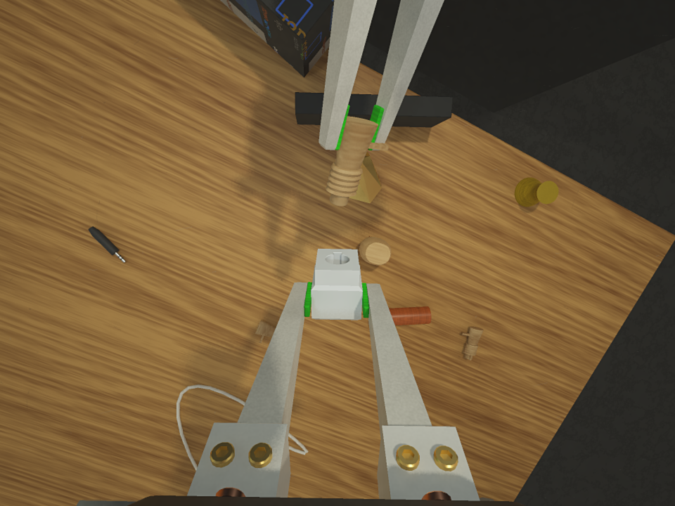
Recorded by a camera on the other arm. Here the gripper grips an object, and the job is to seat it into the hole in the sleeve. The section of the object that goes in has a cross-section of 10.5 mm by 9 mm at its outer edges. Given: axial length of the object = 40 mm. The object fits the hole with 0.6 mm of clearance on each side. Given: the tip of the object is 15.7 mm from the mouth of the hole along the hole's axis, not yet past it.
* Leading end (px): (338, 201)
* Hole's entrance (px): (337, 258)
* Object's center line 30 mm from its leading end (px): (353, 142)
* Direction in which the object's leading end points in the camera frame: [-0.23, 0.80, 0.56]
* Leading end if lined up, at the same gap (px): (338, 224)
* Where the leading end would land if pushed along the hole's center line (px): (337, 231)
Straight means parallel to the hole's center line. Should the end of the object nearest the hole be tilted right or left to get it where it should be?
right
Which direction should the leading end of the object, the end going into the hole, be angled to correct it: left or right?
right
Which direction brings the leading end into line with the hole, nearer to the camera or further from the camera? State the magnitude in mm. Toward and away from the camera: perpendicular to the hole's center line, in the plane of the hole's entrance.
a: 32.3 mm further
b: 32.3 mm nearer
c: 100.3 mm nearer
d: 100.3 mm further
b
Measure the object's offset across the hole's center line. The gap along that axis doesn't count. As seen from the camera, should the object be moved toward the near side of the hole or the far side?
near
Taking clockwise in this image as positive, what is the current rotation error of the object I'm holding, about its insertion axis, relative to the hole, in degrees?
-19°
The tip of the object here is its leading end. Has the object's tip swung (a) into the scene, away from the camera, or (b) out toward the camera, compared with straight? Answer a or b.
a
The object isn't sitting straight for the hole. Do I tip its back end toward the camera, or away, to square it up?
Away
